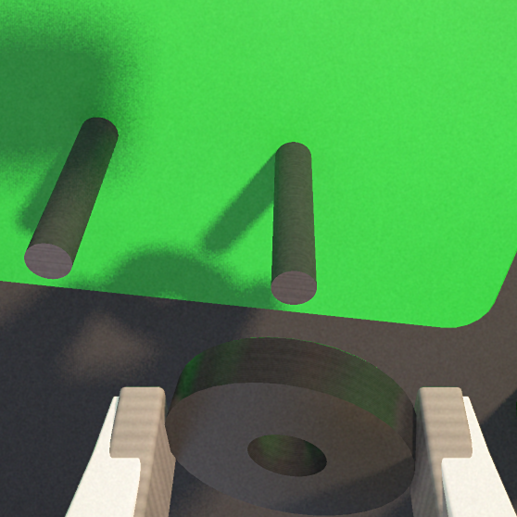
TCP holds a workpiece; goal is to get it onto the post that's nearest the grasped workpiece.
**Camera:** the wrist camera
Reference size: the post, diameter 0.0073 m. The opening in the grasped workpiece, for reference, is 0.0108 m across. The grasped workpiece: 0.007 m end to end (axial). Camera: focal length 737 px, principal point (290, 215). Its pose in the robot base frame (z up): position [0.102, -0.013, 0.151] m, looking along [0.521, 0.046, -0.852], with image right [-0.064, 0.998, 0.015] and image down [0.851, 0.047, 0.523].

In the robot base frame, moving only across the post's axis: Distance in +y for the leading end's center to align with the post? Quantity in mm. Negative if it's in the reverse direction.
-0.5

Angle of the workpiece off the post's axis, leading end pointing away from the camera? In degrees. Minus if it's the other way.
-6

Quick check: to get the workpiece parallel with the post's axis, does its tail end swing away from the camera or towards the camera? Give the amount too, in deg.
Towards, 6°

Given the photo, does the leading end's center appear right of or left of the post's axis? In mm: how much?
Right, 0.1 mm

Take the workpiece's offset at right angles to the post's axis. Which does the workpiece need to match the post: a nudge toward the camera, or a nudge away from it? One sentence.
It needs a nudge toward the camera.

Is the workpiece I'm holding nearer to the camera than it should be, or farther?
It's farther than it should be.

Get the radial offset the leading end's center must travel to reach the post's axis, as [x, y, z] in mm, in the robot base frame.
[-5.0, -0.5, 0.5]

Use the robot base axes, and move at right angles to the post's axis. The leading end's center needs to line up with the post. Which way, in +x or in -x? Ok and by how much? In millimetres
-x, 5.0 mm

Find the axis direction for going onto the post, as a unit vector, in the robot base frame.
[-0.10, 0.01, -0.99]

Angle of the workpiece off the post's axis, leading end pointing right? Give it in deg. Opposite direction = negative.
9
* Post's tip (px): (293, 288)
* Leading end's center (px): (295, 410)
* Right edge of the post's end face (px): (316, 288)
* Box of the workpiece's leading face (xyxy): [178, 335, 415, 471]
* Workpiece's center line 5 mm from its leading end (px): (289, 442)
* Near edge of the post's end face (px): (293, 271)
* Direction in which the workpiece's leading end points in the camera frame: [0.16, -0.68, 0.71]
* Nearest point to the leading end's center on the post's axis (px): (294, 387)
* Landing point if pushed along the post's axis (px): (294, 311)
